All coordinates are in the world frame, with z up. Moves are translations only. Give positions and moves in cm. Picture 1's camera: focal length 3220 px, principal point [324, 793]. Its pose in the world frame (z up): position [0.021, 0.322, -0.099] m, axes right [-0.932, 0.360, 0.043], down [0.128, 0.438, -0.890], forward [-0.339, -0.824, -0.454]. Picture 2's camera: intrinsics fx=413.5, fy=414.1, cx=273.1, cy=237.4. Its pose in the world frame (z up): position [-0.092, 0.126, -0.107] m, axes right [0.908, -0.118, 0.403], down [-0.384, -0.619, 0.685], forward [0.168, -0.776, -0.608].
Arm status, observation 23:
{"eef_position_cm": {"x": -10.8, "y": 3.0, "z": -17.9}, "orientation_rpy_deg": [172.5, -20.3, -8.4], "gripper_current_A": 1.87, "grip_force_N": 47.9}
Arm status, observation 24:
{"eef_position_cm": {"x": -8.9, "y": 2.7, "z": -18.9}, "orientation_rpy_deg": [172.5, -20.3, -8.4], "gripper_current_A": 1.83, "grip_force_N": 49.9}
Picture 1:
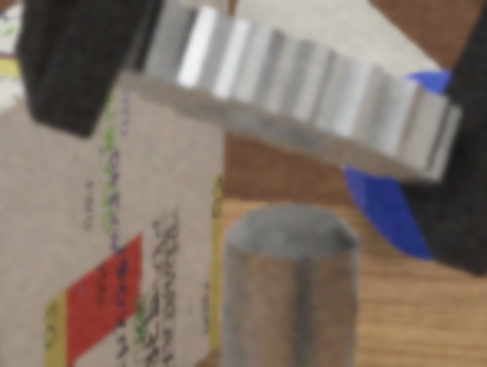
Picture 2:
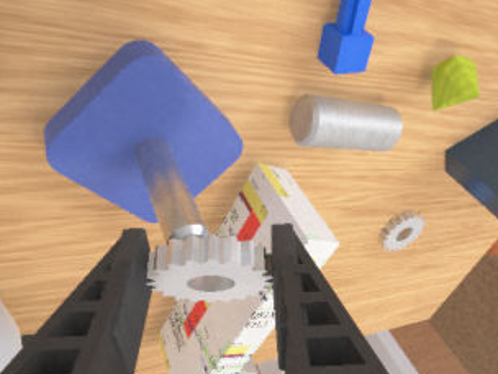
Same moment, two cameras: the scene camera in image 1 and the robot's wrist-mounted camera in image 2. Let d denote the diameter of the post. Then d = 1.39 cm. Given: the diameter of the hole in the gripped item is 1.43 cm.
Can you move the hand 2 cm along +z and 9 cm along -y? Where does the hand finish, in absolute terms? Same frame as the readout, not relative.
{"x": -8.9, "y": -6.3, "z": -16.9}

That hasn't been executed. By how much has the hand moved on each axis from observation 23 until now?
{"x": 1.9, "y": -0.3, "z": -1.0}

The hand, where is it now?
{"x": -8.9, "y": 2.7, "z": -18.9}
